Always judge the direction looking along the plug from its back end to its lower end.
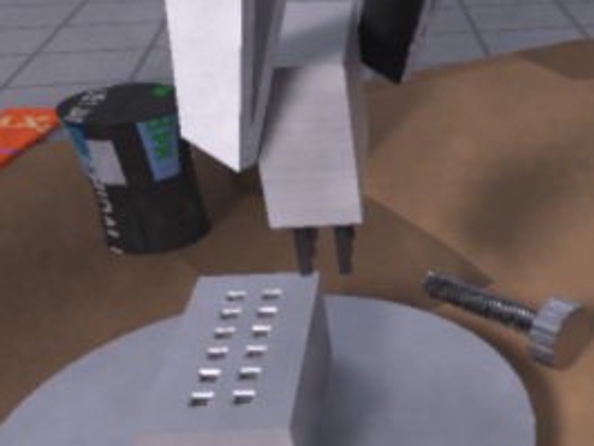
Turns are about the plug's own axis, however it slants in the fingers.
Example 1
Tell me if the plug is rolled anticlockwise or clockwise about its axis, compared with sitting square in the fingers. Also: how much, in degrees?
31° anticlockwise
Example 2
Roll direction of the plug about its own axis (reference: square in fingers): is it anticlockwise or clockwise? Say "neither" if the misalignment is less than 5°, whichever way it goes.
Anticlockwise
